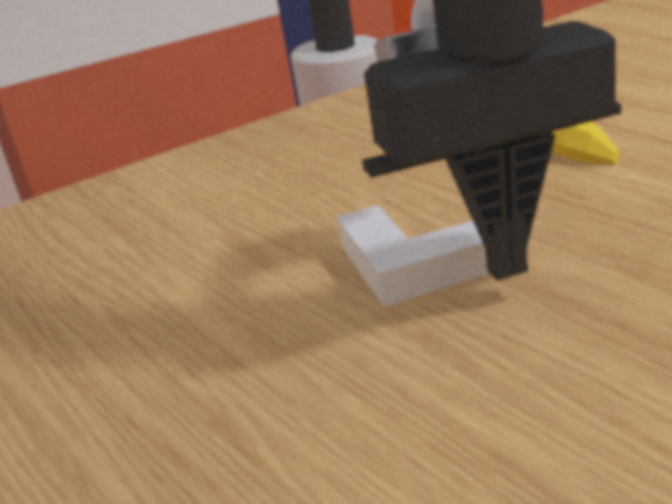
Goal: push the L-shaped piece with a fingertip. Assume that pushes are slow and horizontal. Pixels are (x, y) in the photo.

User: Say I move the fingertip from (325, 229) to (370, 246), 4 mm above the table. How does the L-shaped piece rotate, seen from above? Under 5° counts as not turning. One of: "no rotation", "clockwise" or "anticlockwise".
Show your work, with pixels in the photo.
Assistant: In the photo, it goes mostly right.
The center of mass is at (408, 253). Projected to the push's height, it's at (410, 261).
The push's line passes through the center of mass.
Pushing right, through the center of mass, slides it with almost no turn.
Answer: no rotation
